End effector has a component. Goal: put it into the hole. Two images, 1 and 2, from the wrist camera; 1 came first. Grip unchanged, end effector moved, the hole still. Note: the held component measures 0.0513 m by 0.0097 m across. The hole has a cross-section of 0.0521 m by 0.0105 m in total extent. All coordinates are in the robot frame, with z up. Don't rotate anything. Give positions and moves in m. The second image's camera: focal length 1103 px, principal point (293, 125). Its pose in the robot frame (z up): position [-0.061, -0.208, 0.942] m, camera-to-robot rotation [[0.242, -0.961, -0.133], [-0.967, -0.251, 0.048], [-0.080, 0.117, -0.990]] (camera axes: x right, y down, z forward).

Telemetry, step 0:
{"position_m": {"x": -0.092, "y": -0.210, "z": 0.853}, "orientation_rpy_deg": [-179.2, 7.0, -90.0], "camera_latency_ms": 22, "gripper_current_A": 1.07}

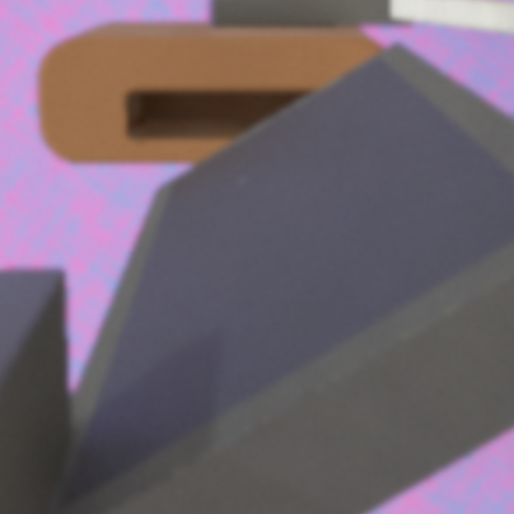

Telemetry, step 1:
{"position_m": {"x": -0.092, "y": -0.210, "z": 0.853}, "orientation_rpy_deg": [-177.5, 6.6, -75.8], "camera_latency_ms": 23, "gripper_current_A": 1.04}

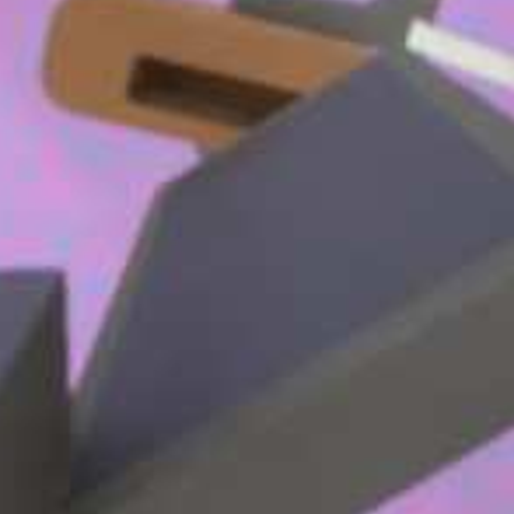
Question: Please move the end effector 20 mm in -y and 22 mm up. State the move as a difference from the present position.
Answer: {"x": 0.000, "y": -0.020, "z": 0.022}
